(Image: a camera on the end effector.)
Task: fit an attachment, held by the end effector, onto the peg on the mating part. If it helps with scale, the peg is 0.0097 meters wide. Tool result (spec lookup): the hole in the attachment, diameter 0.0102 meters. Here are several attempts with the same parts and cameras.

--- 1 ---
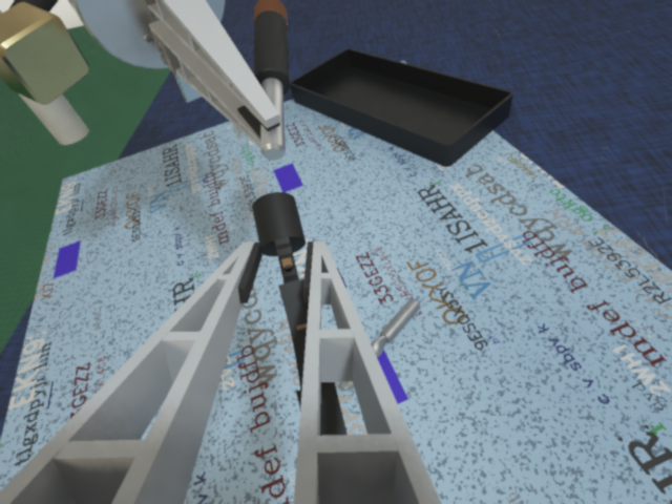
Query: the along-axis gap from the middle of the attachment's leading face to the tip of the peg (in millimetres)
23.7 mm

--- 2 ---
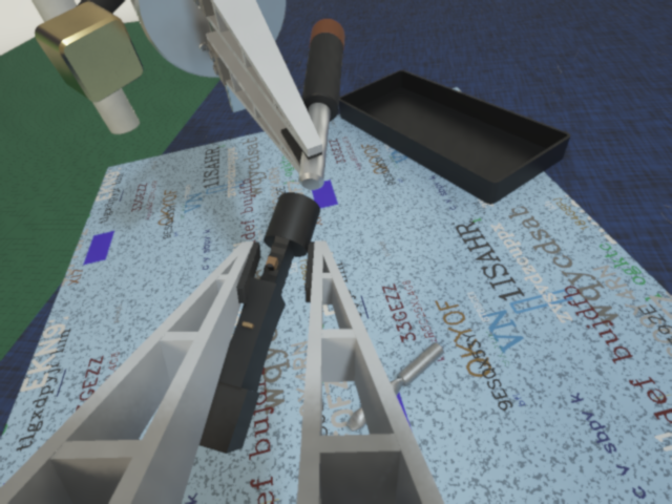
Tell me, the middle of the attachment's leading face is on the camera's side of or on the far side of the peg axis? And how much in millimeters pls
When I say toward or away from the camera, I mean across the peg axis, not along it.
far side, 2.0 mm
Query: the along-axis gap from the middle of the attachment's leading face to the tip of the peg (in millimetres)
8.2 mm

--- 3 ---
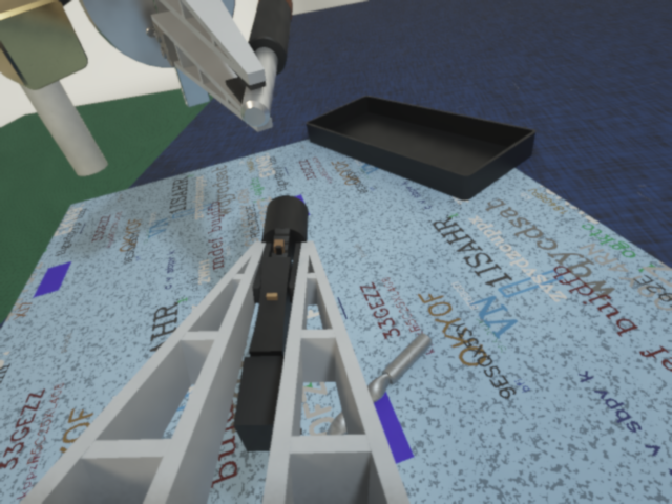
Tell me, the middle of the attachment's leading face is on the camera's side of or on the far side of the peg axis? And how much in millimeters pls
far side, 30.6 mm
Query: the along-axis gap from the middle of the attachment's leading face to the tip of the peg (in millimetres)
12.0 mm

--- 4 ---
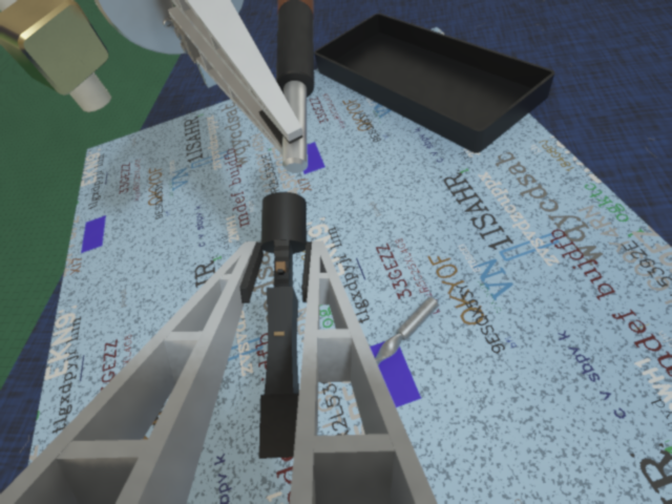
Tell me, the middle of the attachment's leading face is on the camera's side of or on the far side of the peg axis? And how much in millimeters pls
camera's side, 0.4 mm
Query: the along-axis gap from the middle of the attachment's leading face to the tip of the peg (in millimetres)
14.9 mm

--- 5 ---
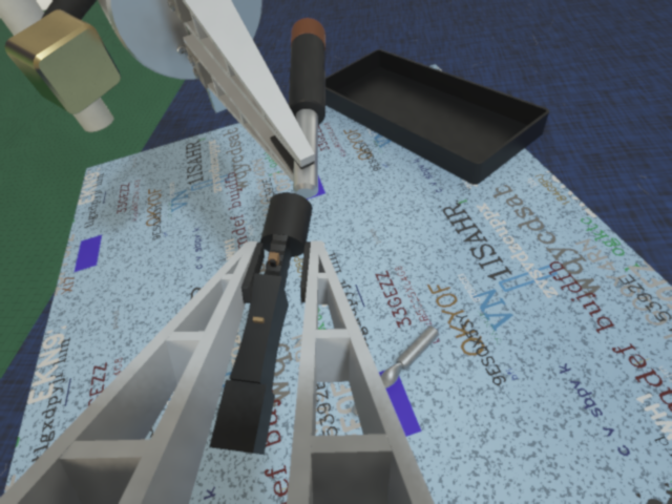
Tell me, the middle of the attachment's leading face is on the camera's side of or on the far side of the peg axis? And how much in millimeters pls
camera's side, 1.1 mm
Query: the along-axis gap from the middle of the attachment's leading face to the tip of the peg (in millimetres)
6.3 mm

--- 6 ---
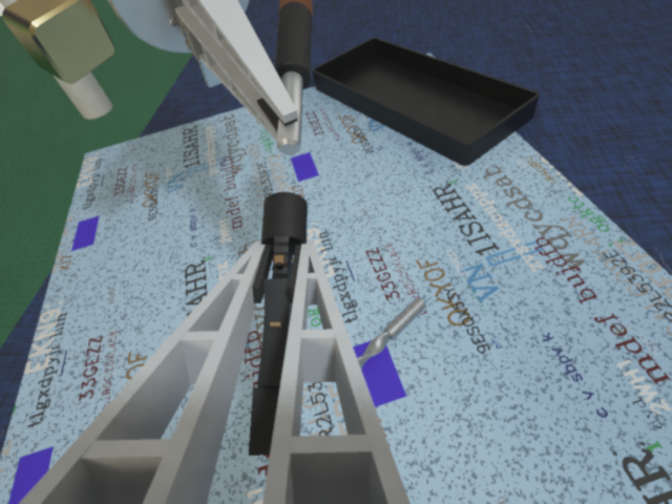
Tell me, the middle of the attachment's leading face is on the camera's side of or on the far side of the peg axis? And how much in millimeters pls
far side, 0.3 mm
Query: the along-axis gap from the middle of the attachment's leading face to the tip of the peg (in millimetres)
25.5 mm

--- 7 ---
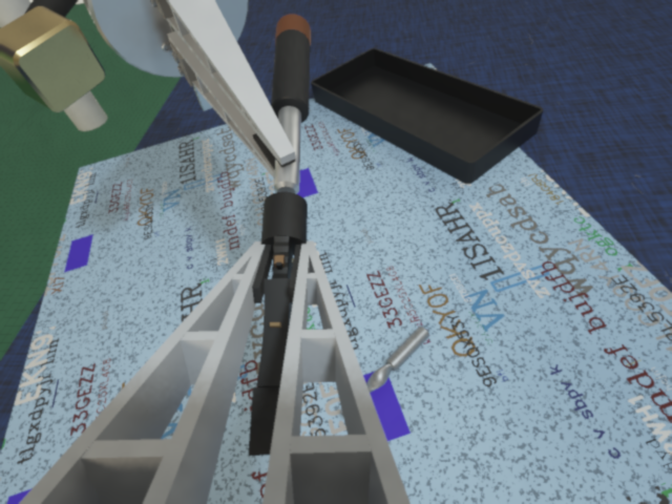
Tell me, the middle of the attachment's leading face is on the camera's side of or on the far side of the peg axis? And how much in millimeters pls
0.0 mm
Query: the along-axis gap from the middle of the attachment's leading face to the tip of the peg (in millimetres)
5.3 mm

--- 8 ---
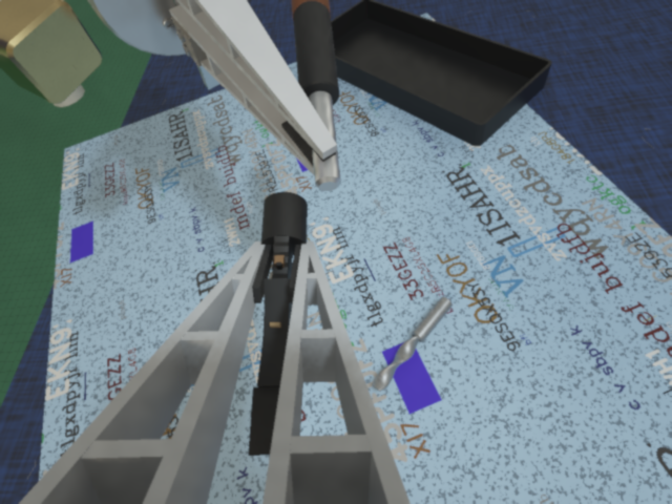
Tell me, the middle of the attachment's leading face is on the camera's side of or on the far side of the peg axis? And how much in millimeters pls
far side, 5.1 mm
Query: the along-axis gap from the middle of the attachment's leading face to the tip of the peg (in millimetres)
3.2 mm
